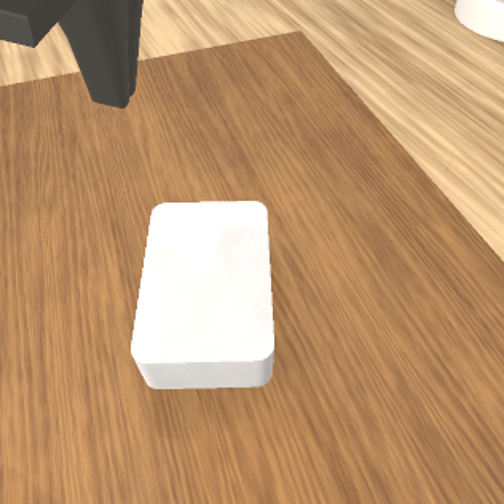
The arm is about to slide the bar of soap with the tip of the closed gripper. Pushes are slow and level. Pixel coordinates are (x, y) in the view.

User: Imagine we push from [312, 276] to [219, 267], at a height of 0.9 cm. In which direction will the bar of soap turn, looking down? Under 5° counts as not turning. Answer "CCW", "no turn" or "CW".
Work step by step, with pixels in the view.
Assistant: In the view, it goes mostly left.
The center of mass is at [208, 288].
The push's line passes above the center of mass.
Pushing left, above the center of mass, turns it counterclockwise.
Answer: CCW
